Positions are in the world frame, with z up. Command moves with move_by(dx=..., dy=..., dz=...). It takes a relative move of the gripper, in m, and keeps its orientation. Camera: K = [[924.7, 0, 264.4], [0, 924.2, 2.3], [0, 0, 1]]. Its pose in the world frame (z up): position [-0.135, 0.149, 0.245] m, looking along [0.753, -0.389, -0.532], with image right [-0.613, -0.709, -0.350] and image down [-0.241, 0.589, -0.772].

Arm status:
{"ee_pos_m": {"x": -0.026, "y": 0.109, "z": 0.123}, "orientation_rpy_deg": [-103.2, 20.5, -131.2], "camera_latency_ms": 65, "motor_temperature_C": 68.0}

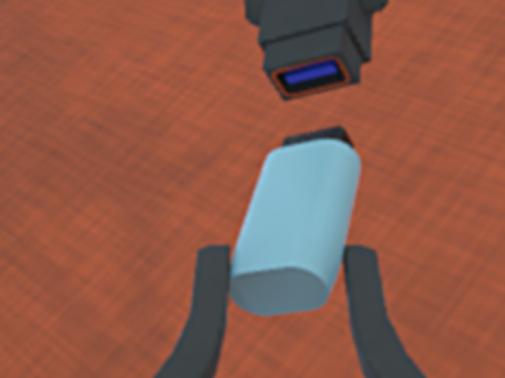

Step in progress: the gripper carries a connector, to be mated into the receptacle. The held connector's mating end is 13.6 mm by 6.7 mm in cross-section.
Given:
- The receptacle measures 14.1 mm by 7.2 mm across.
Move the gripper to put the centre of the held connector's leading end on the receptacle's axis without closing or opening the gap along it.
move_by(dx=0.000, dy=0.001, dz=0.006)
